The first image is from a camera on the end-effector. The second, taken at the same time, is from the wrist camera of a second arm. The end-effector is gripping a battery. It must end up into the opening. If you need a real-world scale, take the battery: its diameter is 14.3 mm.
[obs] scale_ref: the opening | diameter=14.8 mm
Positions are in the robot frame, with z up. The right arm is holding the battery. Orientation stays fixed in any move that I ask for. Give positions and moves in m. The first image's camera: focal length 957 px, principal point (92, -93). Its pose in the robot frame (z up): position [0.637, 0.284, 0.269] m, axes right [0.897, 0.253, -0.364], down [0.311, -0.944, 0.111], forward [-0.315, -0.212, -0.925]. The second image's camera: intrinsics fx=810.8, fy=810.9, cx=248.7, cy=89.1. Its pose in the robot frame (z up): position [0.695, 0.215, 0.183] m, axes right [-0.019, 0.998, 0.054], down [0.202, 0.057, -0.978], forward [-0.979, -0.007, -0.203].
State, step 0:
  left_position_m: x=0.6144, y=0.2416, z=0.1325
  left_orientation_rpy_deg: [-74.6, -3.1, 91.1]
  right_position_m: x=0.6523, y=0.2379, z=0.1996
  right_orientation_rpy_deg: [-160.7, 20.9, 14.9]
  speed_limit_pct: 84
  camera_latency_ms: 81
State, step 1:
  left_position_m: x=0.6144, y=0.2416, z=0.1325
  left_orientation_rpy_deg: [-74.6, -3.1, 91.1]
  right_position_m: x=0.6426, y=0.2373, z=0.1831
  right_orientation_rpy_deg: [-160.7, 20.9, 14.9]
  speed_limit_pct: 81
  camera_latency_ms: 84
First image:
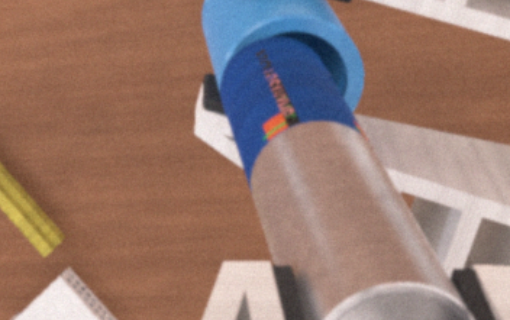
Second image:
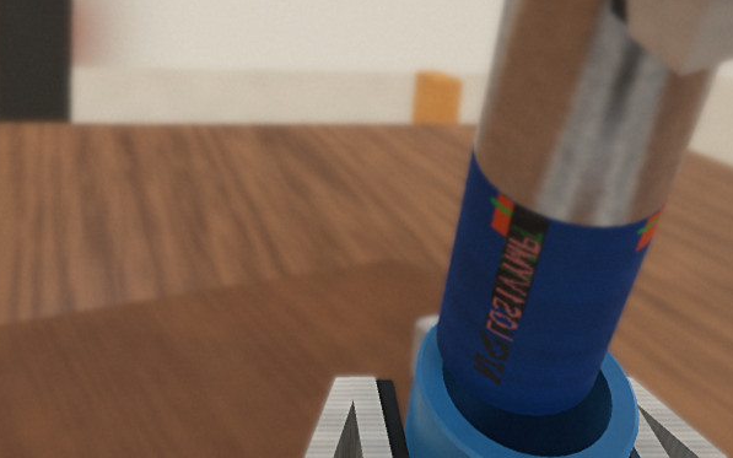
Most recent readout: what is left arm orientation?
[-74.6, -3.1, 91.1]
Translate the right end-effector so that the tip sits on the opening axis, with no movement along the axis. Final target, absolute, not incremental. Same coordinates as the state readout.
x=0.6451, y=0.2379, z=0.1821
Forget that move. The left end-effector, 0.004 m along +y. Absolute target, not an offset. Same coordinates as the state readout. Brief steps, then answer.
Now at x=0.6144, y=0.2416, z=0.1325
Move by x=0.0000, y=0.0040, z=0.0000
x: 0.6144 + 0.0000 = 0.6144
y: 0.2416 + 0.0040 = 0.2456
z: 0.1325 + 0.0000 = 0.1325
Answer: x=0.6144, y=0.2456, z=0.1325
